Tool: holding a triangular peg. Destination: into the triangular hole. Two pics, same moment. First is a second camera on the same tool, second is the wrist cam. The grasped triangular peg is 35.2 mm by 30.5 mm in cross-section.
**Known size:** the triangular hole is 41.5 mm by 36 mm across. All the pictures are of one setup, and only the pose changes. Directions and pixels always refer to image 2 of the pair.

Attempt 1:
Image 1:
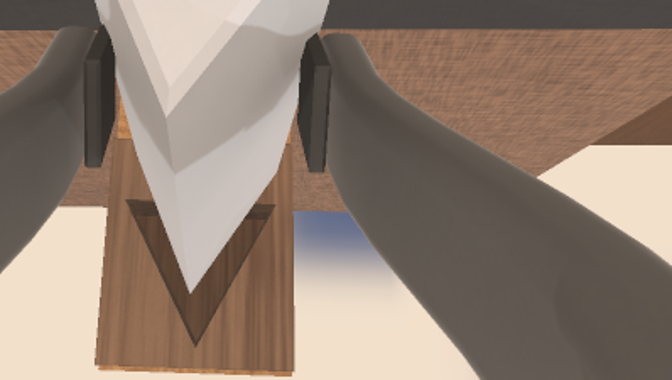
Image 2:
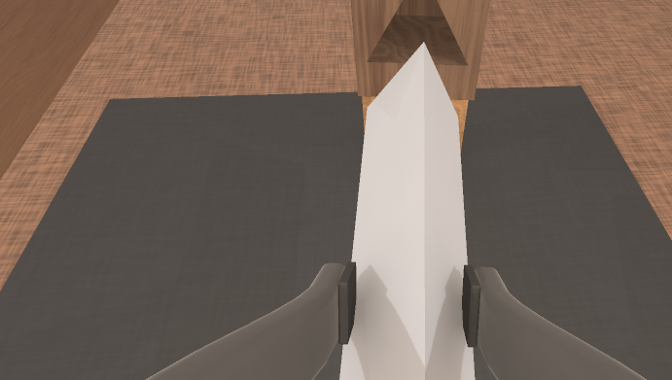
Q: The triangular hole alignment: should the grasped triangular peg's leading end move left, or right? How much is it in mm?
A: 0.5 mm right

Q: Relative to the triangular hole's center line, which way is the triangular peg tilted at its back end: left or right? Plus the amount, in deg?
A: 0°

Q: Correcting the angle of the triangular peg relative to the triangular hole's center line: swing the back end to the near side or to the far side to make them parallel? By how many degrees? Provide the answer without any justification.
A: 6° to the near side

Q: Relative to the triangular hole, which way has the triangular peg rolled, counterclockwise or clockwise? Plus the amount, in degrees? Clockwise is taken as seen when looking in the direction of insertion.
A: 5° clockwise
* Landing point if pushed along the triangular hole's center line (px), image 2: (417, 55)
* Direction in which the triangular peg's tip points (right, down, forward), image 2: [0.01, -0.83, 0.56]

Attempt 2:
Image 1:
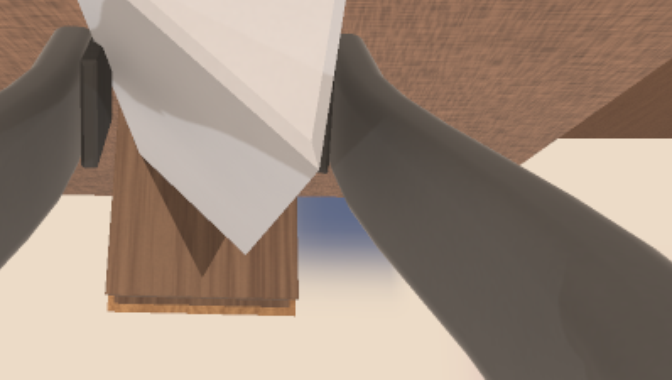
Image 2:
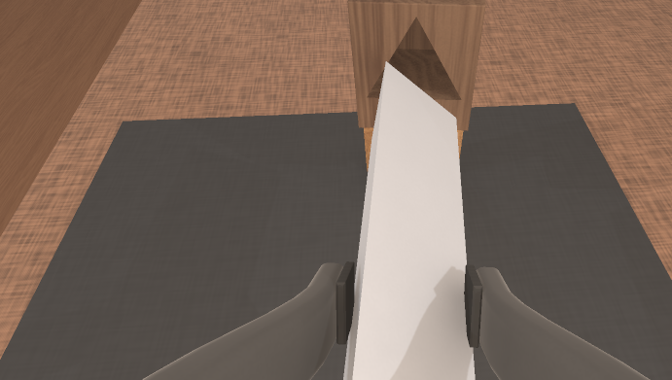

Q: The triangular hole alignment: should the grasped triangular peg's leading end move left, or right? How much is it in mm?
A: 3.5 mm right

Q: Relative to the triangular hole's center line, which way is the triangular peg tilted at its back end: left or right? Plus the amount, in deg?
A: 0°

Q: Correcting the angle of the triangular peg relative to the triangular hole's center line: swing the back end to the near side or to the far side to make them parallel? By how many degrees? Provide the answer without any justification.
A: 0°

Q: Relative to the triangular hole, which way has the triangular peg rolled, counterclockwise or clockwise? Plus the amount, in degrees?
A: 19° counterclockwise
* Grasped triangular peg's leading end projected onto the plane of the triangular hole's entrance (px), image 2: (406, 73)
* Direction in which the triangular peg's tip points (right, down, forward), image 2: [0.02, -0.77, 0.64]

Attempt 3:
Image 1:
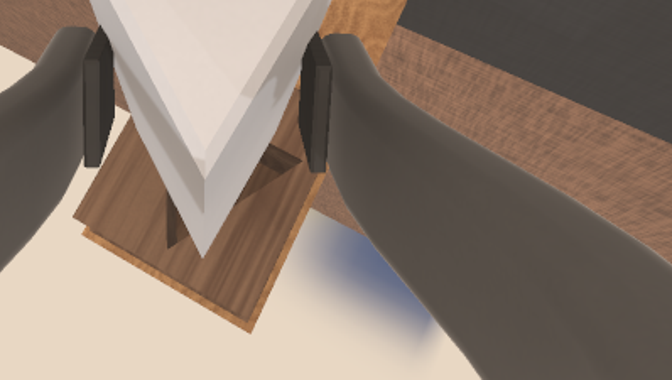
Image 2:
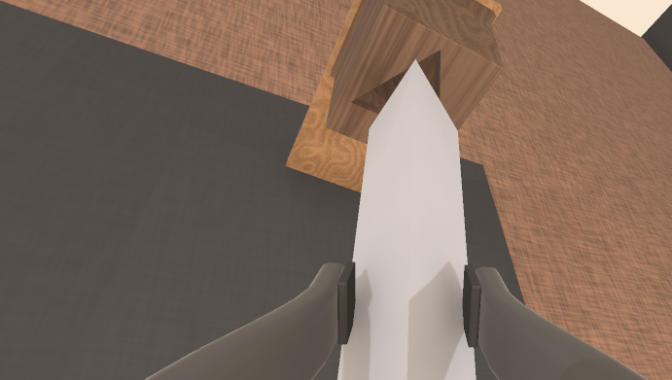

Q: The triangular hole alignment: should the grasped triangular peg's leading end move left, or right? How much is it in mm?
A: 1.6 mm left

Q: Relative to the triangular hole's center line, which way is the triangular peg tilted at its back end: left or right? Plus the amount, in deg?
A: 2° left

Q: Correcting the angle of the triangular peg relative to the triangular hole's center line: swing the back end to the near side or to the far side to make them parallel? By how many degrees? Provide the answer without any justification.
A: 2° to the near side

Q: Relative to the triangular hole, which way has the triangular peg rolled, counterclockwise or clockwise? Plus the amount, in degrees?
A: 27° counterclockwise
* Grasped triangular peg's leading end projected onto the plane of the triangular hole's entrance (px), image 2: (413, 92)
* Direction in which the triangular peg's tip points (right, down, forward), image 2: [0.02, -0.77, 0.64]

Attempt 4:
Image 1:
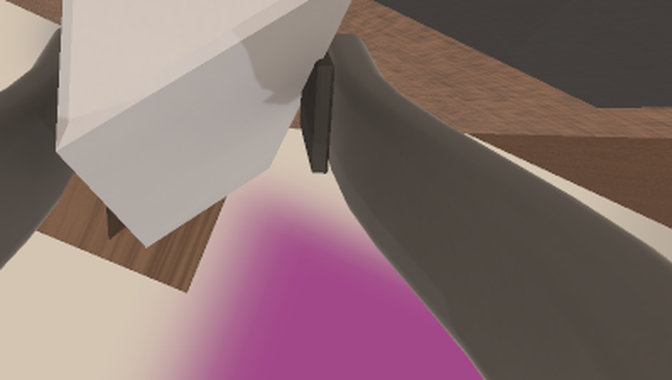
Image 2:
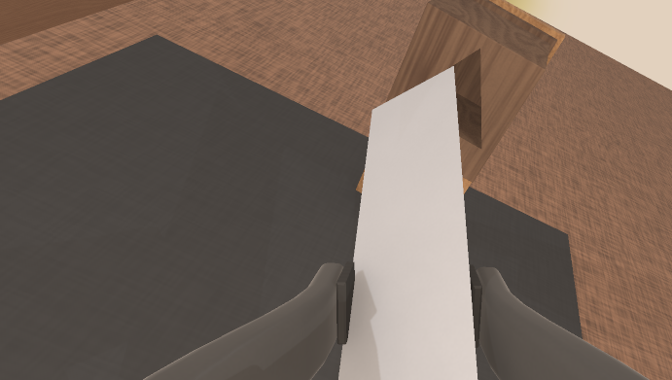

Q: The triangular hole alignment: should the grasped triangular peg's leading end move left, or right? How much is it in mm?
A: 6.8 mm right

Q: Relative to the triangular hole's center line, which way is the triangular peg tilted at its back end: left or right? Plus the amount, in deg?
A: 15° right

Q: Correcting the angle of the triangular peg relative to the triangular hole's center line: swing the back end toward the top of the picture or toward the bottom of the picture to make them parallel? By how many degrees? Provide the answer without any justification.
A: 15° up

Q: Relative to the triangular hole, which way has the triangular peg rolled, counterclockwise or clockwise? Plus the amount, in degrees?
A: 6° clockwise
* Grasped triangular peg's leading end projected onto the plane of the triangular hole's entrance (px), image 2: (436, 92)
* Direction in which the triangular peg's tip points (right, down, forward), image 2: [0.02, -0.77, 0.64]

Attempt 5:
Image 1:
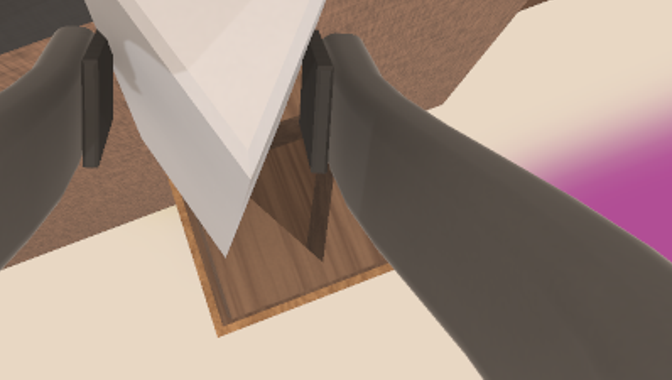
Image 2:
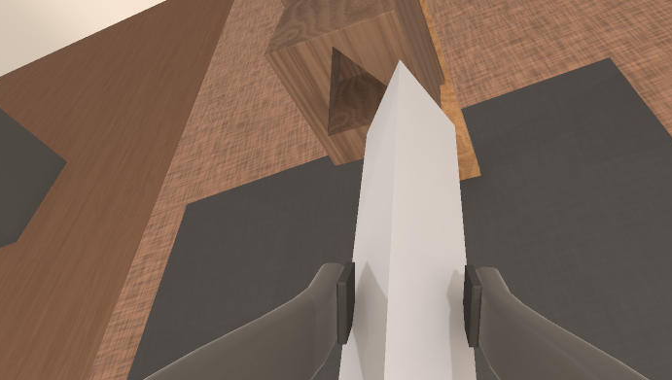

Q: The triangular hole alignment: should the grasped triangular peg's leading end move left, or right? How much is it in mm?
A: 18.3 mm left

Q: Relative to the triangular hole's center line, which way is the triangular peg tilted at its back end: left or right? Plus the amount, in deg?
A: 0°

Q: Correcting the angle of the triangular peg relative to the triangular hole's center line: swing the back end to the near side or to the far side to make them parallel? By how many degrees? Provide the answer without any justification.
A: 0°

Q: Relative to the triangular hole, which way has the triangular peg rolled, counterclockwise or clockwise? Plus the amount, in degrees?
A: 12° clockwise
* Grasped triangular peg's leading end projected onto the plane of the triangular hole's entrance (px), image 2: (407, 96)
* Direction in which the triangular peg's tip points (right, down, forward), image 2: [0.01, -0.77, 0.64]

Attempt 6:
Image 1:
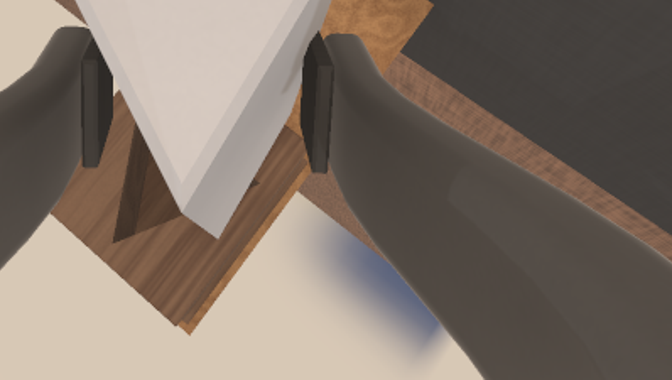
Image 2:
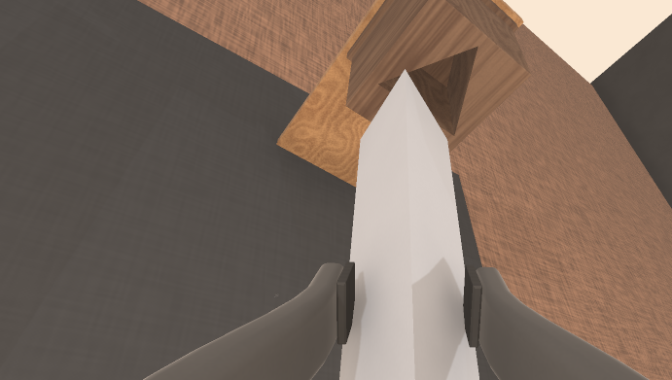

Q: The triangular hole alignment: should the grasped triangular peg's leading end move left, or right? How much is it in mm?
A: 13.6 mm right

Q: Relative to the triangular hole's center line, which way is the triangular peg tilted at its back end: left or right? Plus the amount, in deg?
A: 0°

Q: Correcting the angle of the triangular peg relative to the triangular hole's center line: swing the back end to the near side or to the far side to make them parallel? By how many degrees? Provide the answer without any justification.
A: 0°

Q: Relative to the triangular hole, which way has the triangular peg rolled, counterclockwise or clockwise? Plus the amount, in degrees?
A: 37° counterclockwise
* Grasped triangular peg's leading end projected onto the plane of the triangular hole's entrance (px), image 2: (403, 97)
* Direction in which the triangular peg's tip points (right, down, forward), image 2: [-0.03, -0.73, 0.68]
